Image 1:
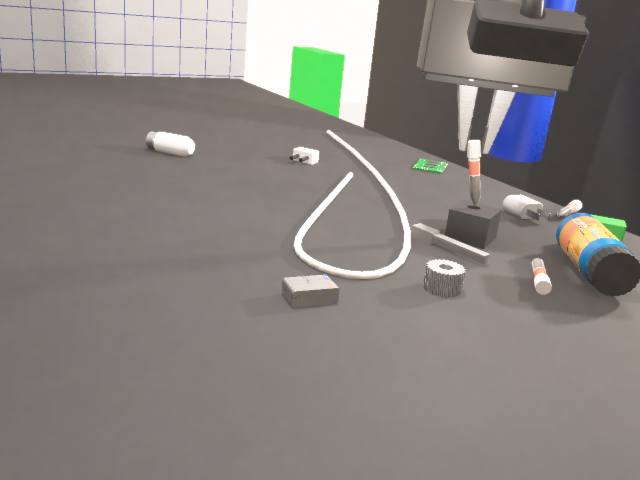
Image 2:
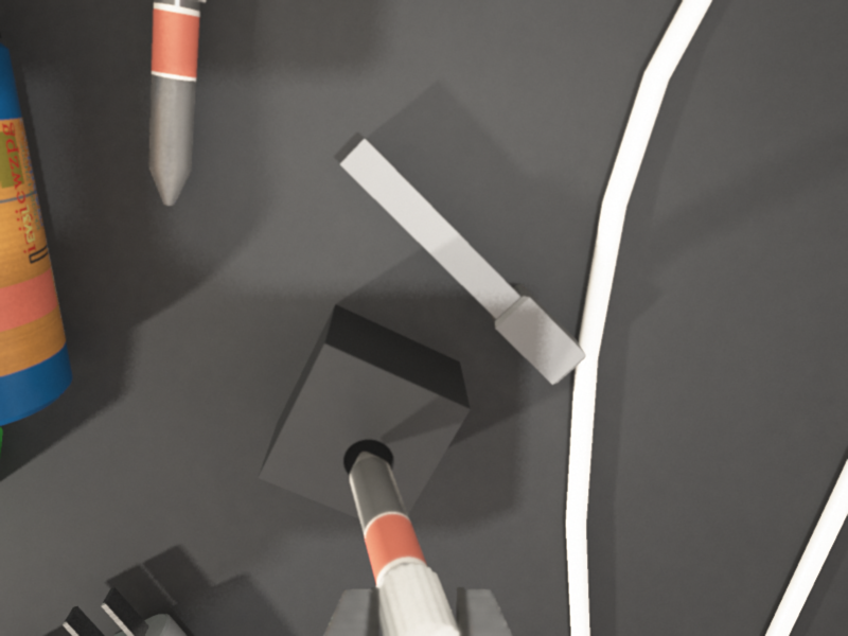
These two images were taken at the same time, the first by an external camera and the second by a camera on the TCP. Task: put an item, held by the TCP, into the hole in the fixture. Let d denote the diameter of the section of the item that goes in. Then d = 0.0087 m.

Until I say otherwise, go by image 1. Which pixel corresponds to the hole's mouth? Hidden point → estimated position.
(473, 207)

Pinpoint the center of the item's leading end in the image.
(475, 206)

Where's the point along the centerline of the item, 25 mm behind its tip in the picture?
(474, 177)

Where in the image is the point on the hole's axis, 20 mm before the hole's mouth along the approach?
(477, 184)

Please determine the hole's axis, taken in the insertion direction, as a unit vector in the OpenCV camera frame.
[-0.10, 0.93, 0.35]

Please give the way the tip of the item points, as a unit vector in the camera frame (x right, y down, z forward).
[0.11, 0.94, 0.33]

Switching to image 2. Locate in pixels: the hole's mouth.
(368, 461)

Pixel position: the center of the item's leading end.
(364, 455)

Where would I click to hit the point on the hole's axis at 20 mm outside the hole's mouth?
(364, 516)

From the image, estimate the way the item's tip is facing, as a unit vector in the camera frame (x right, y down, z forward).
[-0.24, -0.34, 0.91]

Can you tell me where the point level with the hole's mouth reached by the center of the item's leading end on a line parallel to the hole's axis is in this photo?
(364, 450)

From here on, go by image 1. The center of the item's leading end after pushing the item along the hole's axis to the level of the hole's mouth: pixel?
(475, 208)

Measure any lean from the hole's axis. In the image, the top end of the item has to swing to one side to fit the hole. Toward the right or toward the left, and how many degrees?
Toward the right, 12°

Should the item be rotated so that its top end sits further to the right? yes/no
yes

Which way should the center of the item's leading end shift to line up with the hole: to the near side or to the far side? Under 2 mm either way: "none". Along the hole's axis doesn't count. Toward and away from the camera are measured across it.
Far side

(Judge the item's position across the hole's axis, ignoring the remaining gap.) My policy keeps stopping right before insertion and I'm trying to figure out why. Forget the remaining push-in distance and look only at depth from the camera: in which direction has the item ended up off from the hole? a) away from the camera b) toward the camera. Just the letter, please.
b

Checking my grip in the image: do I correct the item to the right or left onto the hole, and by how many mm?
Left, 1 mm

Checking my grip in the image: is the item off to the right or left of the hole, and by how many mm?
Right, 1 mm
